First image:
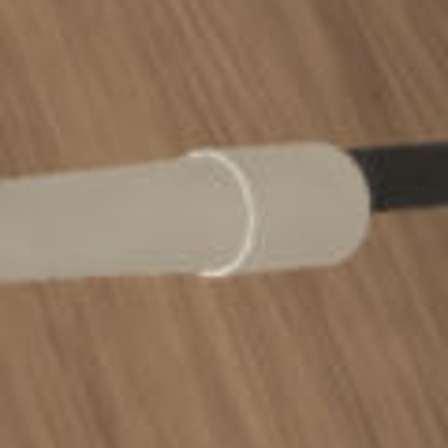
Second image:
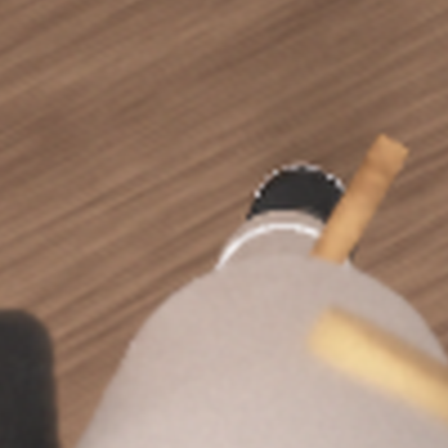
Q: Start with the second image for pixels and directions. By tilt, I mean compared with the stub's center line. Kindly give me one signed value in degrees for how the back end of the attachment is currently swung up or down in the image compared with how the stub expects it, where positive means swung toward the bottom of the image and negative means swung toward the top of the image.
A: +2°
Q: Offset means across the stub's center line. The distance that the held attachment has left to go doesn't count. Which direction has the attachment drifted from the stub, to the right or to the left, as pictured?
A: It has drifted to the left.
